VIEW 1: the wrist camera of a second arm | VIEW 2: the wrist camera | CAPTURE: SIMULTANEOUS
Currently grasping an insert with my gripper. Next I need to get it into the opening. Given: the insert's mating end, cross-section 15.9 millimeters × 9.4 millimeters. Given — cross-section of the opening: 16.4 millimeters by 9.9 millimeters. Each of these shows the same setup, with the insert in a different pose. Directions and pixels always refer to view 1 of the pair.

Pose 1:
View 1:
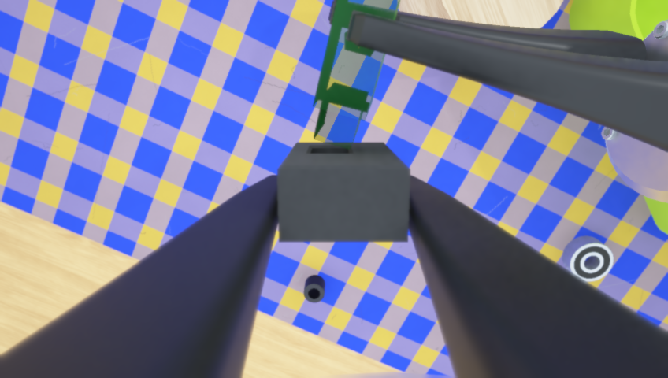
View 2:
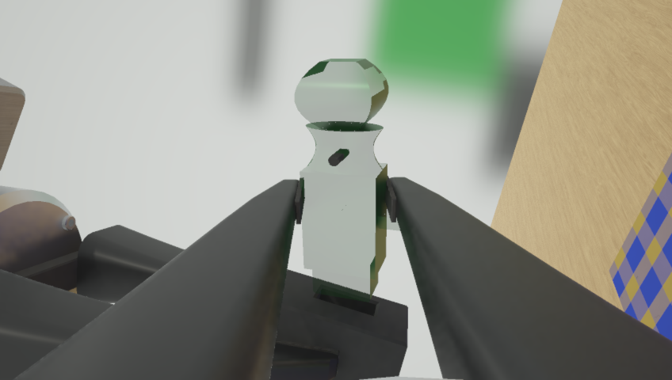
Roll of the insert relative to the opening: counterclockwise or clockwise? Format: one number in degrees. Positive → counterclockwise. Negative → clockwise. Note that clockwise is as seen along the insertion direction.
-8
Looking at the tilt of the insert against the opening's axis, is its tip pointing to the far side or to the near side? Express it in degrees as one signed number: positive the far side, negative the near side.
13
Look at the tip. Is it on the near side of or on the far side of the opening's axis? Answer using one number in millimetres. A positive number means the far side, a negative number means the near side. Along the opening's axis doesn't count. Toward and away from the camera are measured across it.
-1.0
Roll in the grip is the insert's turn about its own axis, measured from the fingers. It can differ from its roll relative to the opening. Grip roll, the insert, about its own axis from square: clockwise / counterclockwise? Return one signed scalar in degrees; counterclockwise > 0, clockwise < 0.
-19
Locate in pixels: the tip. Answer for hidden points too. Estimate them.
[336, 135]
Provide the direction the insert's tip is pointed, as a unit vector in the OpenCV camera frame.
[-0.23, 0.88, 0.42]
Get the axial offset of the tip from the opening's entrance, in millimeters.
3.6

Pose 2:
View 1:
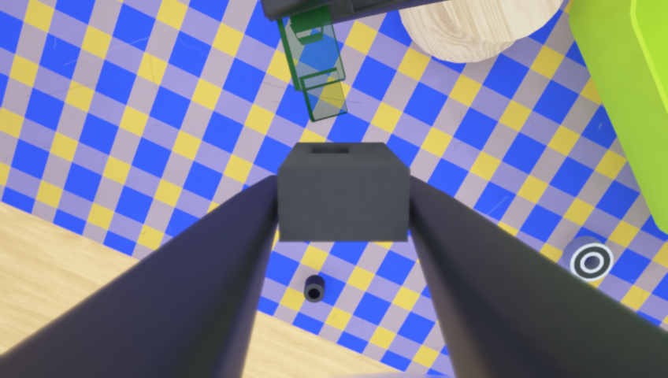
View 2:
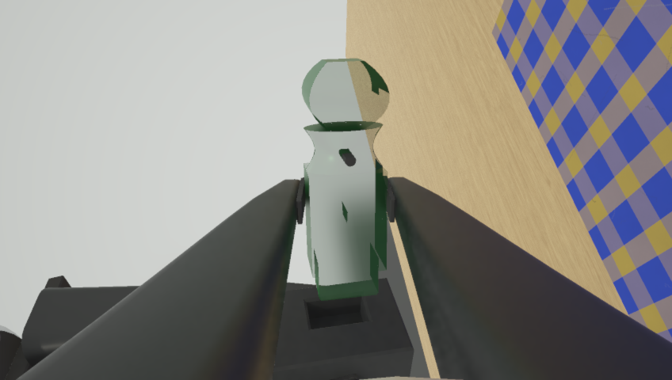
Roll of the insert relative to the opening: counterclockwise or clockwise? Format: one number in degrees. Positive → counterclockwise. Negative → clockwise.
-1
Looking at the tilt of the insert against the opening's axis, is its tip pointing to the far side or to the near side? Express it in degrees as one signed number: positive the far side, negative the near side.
-1
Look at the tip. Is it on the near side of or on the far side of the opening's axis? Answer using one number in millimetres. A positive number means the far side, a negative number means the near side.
2.3
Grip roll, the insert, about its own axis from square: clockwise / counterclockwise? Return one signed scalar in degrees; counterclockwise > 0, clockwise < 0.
9
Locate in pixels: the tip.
[330, 116]
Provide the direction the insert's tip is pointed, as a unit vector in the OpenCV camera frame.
[0.25, 0.95, 0.19]
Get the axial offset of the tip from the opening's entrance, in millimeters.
8.2

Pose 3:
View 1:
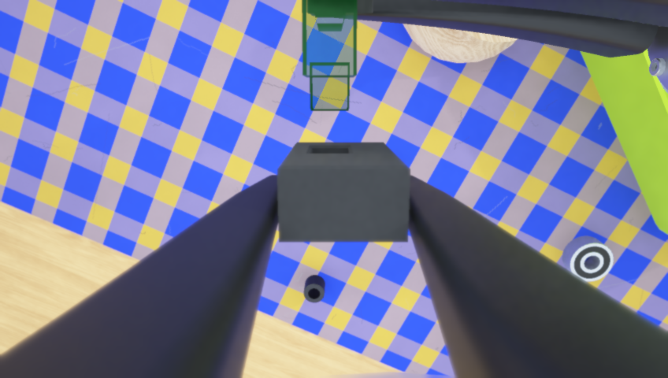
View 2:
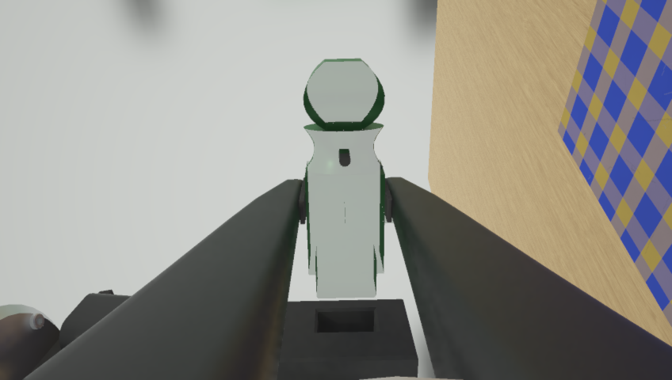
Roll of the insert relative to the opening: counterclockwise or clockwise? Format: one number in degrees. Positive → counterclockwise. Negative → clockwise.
0
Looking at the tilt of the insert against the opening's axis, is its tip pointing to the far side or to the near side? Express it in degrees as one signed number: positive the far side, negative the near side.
0
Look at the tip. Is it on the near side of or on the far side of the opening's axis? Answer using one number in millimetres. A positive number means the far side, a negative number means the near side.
0.0
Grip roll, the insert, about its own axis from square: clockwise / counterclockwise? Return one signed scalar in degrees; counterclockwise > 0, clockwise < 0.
0
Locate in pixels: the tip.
[329, 109]
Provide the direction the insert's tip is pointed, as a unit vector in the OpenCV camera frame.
[0.00, 0.98, 0.21]
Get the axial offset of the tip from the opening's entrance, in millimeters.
10.0
